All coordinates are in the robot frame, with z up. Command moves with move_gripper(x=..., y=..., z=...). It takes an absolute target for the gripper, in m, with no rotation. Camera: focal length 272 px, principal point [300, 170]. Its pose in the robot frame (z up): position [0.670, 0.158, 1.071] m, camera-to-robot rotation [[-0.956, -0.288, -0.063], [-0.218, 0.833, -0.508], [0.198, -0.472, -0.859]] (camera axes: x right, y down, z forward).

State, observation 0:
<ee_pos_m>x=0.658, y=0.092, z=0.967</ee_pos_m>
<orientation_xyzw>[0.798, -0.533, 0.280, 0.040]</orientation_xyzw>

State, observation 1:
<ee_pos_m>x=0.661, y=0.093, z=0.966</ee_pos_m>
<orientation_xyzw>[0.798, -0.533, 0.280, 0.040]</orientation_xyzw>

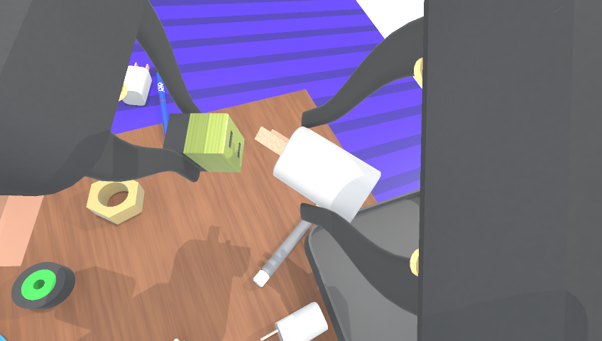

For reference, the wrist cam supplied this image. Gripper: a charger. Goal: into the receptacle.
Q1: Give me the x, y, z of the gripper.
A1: x=0.661, y=0.093, z=0.966
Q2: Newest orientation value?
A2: [0.798, -0.533, 0.280, 0.040]
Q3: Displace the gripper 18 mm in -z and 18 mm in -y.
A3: move_gripper(x=0.661, y=0.075, z=0.948)
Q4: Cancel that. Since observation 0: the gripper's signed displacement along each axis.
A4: x=0.003, y=0.001, z=-0.001
